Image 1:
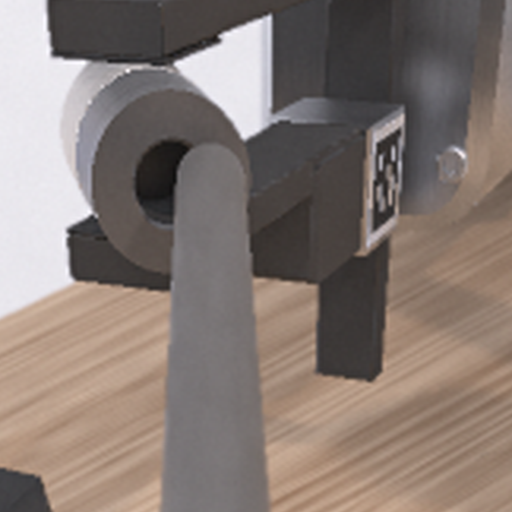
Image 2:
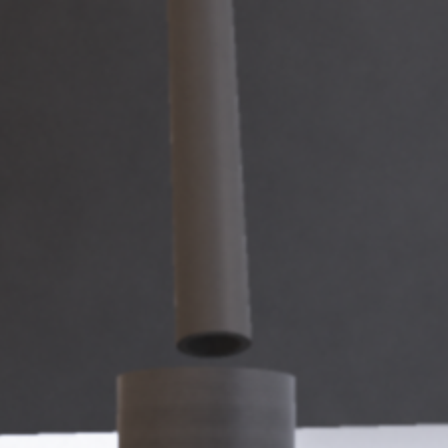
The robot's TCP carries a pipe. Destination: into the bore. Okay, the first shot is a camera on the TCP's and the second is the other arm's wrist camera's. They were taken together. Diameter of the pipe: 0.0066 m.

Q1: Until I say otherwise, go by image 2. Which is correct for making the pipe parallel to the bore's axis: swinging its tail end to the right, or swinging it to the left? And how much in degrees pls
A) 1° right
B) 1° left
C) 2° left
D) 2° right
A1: D
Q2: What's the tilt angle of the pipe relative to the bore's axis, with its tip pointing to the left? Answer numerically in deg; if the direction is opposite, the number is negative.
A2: -2
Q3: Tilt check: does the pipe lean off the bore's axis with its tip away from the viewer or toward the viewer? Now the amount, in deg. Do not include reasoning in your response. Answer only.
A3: 12° toward
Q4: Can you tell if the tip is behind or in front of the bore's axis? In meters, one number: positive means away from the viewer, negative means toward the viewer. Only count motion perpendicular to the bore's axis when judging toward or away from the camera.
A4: -0.003
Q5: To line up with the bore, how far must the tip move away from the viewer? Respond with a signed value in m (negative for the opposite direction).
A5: 0.003
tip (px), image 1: (210, 182)
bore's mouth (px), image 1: (171, 184)
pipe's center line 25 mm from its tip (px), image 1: (211, 270)
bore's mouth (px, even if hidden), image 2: (206, 378)
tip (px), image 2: (213, 344)
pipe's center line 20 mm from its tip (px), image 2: (205, 149)
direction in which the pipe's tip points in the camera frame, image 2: [0.03, 0.92, -0.39]
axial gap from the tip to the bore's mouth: 0.003 m
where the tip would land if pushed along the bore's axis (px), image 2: (213, 374)
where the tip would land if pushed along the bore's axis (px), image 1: (205, 175)
